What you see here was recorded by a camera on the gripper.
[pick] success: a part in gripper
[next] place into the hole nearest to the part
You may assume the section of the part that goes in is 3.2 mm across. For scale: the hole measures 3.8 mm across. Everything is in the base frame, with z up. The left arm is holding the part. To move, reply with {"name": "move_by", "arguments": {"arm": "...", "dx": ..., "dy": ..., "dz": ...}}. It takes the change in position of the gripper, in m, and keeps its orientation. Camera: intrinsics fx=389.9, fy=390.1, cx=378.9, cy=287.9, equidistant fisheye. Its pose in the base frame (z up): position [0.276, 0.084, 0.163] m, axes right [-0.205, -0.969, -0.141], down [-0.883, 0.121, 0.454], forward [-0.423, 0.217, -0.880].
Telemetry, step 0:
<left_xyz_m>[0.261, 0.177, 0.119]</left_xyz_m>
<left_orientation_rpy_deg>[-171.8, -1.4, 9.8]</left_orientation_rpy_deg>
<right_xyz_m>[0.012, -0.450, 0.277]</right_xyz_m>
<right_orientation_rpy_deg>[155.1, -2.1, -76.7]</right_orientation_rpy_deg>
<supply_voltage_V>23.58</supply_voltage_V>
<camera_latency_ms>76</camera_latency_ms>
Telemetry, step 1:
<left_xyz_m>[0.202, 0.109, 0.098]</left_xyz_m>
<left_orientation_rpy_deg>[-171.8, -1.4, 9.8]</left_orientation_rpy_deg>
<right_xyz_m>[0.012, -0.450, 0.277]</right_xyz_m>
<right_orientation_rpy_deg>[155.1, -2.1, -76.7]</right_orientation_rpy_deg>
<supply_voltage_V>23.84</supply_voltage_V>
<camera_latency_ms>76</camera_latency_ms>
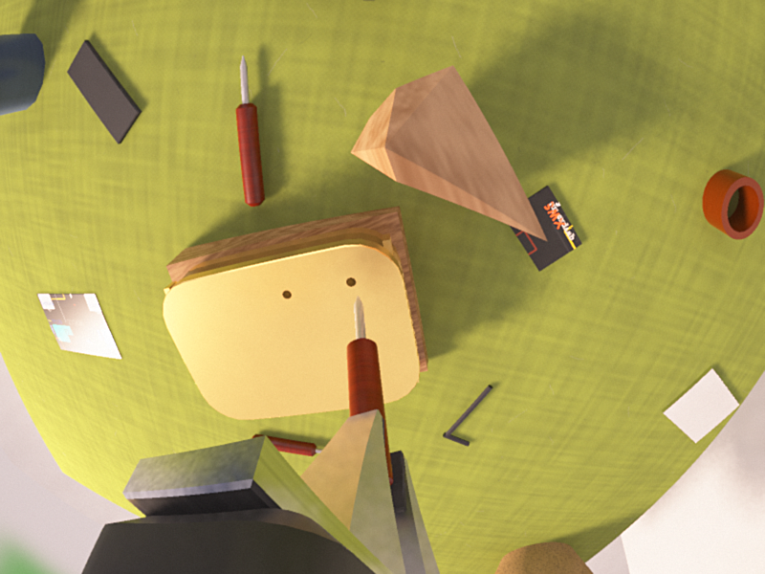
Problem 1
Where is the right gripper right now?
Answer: [0.012, -0.450, 0.277]
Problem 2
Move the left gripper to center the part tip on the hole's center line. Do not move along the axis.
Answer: {"name": "move_by", "arguments": {"arm": "left", "dx": 0.000, "dy": 0.003, "dz": 0.001}}
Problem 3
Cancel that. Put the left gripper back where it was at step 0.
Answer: {"name": "move_by", "arguments": {"arm": "left", "dx": 0.059, "dy": 0.068, "dz": 0.021}}
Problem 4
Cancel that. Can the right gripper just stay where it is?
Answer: {"name": "move_by", "arguments": {"arm": "right", "dx": 0.000, "dy": 0.000, "dz": 0.000}}
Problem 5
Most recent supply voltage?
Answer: 23.84 V
